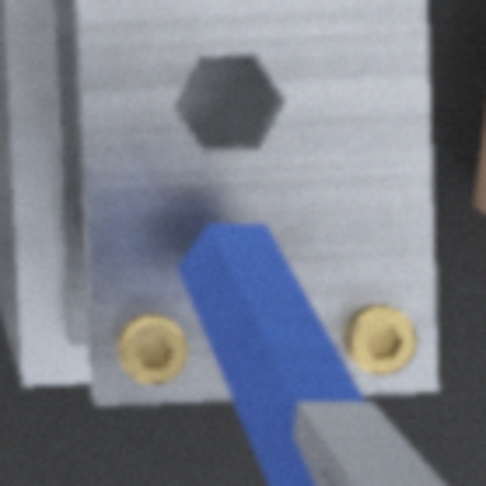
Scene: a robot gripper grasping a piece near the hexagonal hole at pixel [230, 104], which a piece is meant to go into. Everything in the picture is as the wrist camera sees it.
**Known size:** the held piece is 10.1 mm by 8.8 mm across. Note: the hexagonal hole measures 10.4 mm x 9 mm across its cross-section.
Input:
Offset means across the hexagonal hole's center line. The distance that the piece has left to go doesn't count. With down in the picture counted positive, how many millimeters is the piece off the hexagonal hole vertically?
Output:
13.6 mm

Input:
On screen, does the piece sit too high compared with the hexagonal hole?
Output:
No

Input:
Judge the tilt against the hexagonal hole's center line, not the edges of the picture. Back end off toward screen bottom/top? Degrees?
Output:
Toward screen bottom, 14°

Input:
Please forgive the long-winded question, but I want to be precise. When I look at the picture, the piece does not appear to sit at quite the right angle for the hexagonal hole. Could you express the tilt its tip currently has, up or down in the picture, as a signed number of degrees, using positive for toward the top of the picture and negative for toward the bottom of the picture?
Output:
+14°

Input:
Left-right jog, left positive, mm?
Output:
-1.3 mm

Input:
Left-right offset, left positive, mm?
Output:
1.3 mm
